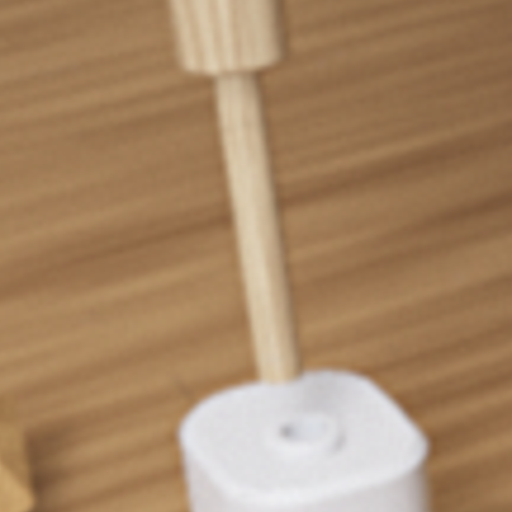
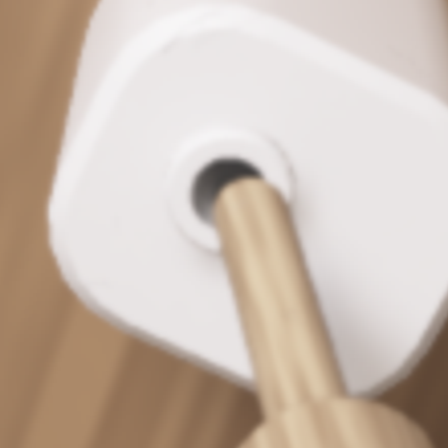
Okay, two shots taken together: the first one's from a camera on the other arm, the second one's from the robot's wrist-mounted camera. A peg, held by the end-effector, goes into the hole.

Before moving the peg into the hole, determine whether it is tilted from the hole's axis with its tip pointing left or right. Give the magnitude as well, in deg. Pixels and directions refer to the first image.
1° right
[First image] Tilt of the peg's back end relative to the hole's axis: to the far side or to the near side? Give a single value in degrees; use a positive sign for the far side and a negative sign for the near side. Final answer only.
9
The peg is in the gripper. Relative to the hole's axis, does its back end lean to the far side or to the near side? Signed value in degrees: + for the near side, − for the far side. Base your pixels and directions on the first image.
-9
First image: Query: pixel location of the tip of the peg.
(281, 377)
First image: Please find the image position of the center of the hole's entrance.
(304, 429)
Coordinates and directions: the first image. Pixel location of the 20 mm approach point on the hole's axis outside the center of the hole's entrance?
(285, 279)
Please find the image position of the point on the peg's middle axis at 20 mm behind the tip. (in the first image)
(257, 215)
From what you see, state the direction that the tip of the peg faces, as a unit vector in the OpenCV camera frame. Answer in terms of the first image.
[0.08, 0.91, 0.40]
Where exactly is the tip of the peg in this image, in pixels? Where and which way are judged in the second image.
(251, 214)
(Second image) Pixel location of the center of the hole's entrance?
(229, 195)
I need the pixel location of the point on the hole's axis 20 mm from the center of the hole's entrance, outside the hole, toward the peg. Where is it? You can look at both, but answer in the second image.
(226, 297)
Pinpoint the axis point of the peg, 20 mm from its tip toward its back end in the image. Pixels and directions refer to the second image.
(289, 348)
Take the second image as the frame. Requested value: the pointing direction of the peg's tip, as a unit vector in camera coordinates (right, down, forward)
[-0.16, -0.55, 0.82]
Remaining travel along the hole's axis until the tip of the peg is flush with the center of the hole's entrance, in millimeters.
7 mm
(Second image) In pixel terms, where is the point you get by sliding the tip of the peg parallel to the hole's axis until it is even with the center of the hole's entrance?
(251, 180)
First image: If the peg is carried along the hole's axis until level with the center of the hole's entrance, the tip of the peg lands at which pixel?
(288, 430)
